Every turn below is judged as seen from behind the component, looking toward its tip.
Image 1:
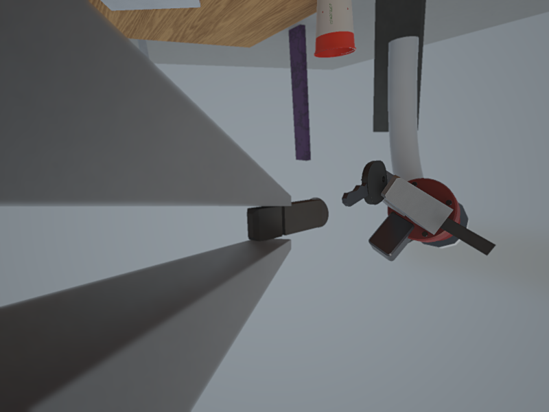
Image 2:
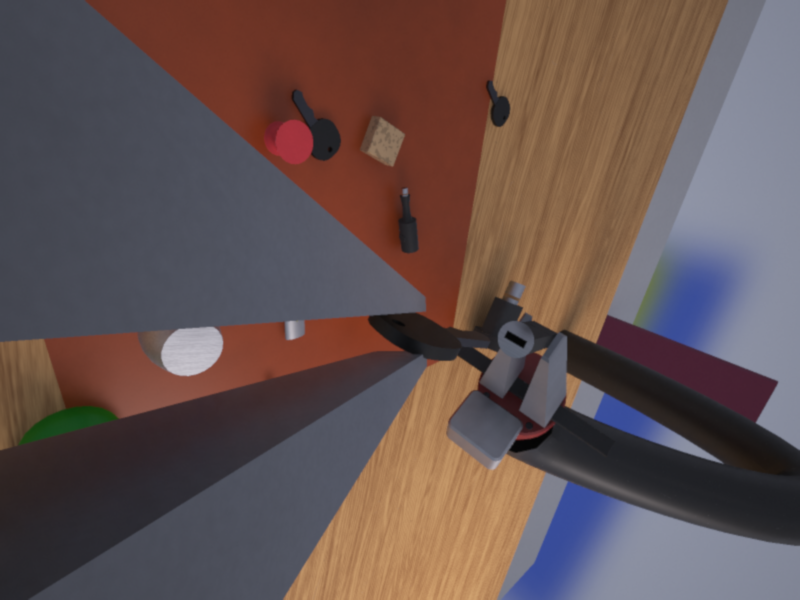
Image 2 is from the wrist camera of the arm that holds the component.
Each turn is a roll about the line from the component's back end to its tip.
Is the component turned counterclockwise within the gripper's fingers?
No
